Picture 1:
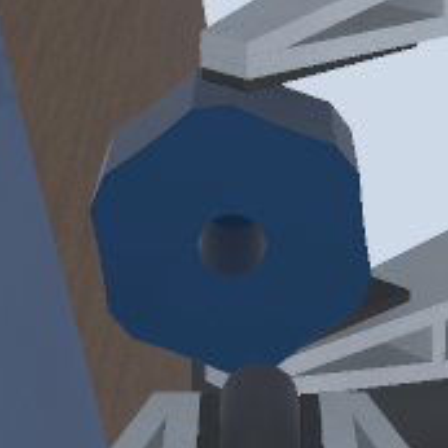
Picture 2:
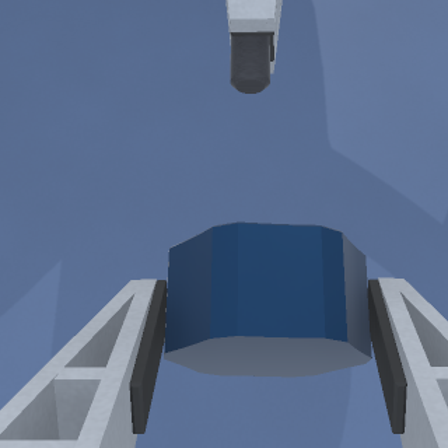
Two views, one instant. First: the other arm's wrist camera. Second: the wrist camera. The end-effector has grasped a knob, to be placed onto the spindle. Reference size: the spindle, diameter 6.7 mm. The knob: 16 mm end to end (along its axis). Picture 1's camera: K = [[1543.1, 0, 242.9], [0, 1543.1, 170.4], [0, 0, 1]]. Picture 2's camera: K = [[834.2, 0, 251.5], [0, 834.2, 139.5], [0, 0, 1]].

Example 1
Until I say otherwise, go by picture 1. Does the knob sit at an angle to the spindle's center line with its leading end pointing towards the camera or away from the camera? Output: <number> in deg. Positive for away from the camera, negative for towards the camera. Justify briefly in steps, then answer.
Leading end at (231, 245)
10 mm back along its center line: (233, 212)
If it were straight, that would be at (233, 212)
The difference has a component of 0.0 px away from the camera
At about 8.43 px/mm, that's 0.0 / 8.43 = 0.0 mm
Its rear end leans asin(0.0 / 10) = 0° that way
Final answer: 0
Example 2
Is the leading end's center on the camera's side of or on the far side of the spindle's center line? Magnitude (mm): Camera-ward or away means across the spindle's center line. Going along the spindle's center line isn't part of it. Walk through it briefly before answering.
Picture 1: leading end at (231, 245), spindle at (259, 393)
Picture 2: leading end at (266, 254), spindle at (250, 86)
Let g be the gap along the axis, d the offset away from picture 1's camera, and s the offset to the right in picture 1
s ≈ -2.9 mm
In picture 1 it looks 15.4 mm out along the axis: 0.46 g - 0.89 d - 0.02 s = 15.4
In picture 2 it looks 26.1 mm out along the axis: 0.87 g + 0.02 d - 0.49 s = 26.1
Solving: g = 28.4 mm, d = -2.5 mm
Final answer: 2.5 mm to the camera's side
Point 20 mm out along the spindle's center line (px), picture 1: (258, 300)
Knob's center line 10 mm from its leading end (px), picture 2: (267, 317)
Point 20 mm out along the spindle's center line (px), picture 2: (249, 197)
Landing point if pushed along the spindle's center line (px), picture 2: (265, 94)
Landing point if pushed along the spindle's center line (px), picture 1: (227, 366)
